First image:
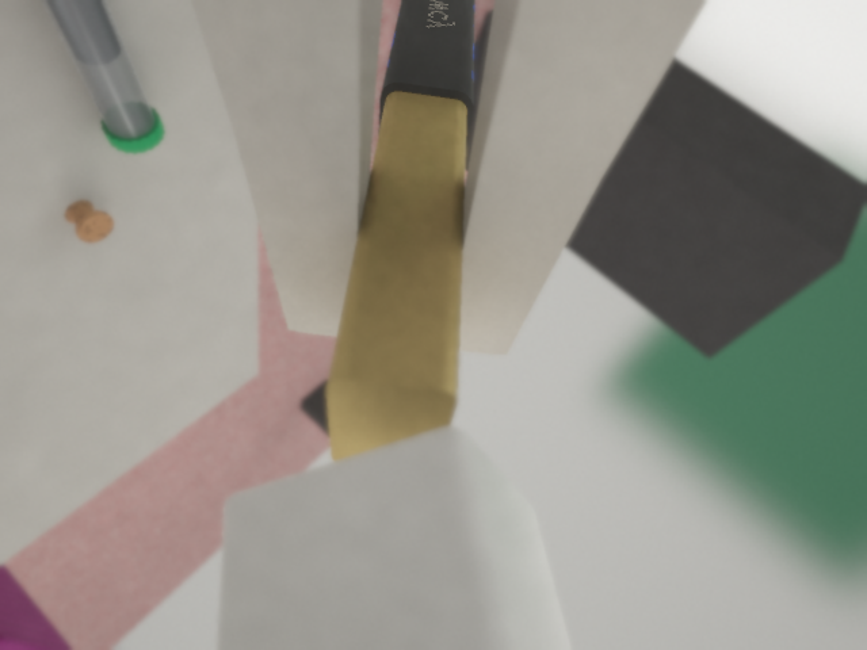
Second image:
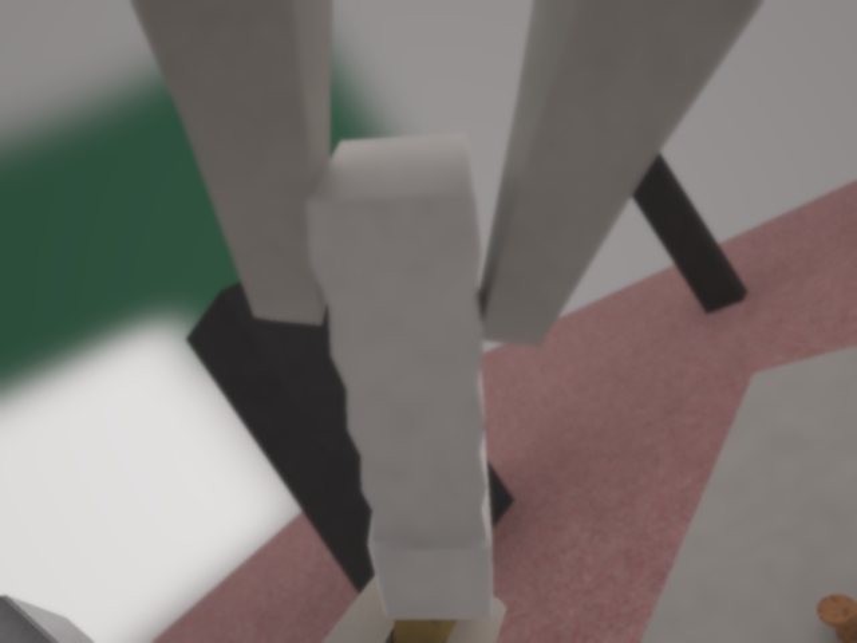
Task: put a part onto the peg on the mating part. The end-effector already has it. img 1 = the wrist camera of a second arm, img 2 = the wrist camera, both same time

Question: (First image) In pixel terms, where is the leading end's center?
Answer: (402, 503)
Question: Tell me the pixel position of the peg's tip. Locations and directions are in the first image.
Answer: (388, 432)
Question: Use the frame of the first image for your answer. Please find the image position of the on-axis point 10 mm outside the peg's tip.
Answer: (372, 567)
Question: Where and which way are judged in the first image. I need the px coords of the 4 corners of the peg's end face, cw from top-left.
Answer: (325, 377), (461, 392), (435, 474), (331, 464)
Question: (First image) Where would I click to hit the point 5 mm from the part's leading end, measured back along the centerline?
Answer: (412, 575)
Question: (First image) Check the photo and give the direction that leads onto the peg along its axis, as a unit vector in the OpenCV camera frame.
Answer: [0.06, -0.79, 0.62]
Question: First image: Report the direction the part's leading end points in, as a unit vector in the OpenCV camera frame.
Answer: [-0.16, -0.80, 0.57]
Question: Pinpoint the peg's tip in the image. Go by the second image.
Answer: (442, 576)
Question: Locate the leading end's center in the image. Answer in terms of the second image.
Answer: (439, 553)
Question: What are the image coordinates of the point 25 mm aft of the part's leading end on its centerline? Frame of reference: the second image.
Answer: (427, 446)
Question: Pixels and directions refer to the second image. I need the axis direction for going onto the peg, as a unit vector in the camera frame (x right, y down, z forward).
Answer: [-0.11, 0.74, 0.66]
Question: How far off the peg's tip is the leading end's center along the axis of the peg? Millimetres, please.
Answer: 5.2 mm
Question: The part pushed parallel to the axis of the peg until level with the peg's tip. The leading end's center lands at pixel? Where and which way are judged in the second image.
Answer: (435, 567)
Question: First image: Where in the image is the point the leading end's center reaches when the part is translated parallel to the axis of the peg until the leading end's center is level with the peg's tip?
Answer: (408, 438)
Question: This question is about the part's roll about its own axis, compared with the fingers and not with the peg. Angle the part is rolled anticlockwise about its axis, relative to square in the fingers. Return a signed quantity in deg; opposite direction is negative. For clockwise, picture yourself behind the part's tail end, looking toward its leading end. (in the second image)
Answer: -1
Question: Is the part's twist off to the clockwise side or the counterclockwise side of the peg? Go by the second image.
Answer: counterclockwise
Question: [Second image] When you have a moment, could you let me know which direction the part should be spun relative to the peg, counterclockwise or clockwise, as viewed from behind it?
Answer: Clockwise
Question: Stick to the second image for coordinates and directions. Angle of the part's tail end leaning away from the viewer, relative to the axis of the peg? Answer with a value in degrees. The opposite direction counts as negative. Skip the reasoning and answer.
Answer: 4
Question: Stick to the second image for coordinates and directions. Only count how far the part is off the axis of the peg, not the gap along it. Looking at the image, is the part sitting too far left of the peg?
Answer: Yes
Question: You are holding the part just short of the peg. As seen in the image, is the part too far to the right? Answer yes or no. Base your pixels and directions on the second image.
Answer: No
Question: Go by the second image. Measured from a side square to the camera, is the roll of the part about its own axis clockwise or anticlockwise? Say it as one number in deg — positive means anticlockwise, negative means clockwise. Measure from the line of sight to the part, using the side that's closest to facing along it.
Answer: -7
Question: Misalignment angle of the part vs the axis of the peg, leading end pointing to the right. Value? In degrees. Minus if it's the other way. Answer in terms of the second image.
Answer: 12
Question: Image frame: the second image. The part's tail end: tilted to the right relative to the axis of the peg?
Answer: No
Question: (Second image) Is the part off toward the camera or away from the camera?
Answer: away from the camera
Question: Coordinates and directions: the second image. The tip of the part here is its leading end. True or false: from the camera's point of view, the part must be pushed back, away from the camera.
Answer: False
